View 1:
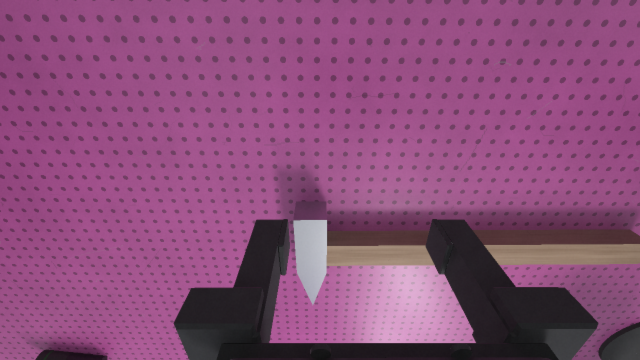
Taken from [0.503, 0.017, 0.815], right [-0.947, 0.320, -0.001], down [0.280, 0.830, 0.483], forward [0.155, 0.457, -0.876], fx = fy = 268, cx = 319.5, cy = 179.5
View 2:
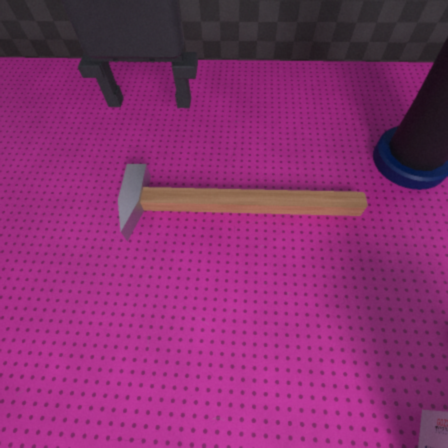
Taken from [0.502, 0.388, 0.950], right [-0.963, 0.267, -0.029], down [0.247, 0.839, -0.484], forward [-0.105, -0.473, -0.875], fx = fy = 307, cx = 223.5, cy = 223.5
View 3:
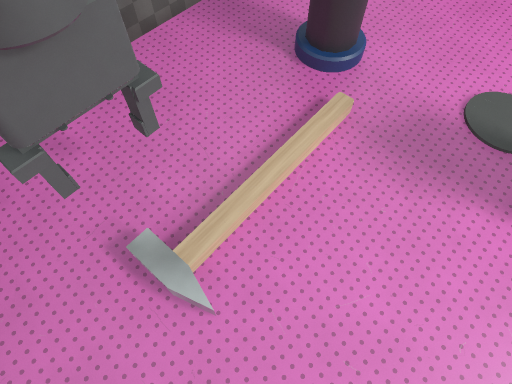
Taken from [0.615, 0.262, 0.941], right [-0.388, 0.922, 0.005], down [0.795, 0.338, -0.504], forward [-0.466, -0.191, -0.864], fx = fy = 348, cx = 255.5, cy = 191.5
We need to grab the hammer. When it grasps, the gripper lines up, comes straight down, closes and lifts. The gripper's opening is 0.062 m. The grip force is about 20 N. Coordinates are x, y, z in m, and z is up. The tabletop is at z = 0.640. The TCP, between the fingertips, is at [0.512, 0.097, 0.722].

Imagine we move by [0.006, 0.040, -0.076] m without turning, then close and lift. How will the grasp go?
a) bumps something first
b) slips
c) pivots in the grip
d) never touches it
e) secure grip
a

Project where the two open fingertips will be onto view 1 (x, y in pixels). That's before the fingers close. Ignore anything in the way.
[310, 209] and [392, 208]

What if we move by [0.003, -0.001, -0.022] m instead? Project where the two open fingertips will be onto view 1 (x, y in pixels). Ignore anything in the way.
[286, 205] and [406, 205]
